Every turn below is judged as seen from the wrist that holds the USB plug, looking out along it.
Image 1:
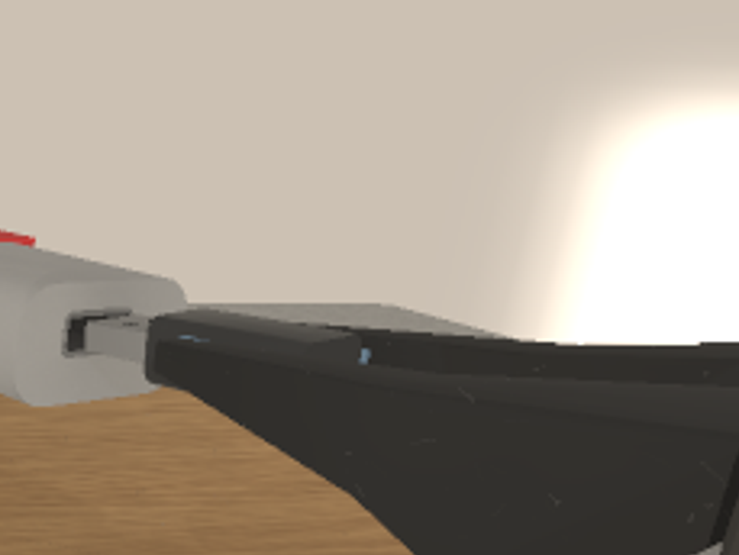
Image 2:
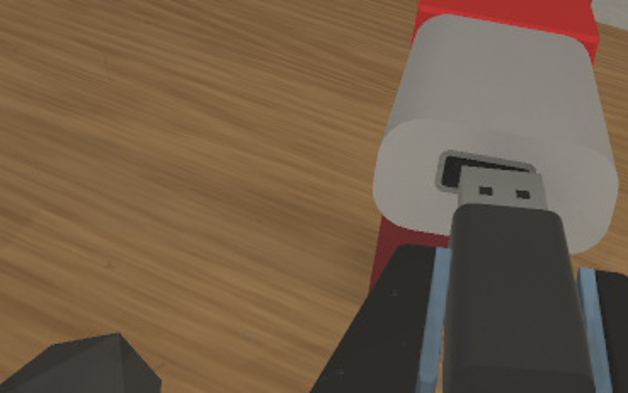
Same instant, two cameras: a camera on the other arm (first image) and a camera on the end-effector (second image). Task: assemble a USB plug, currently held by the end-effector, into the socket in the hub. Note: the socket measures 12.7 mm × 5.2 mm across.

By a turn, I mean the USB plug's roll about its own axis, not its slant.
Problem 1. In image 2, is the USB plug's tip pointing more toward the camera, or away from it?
away
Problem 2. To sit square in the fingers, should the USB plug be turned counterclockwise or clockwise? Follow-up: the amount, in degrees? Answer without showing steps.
0°
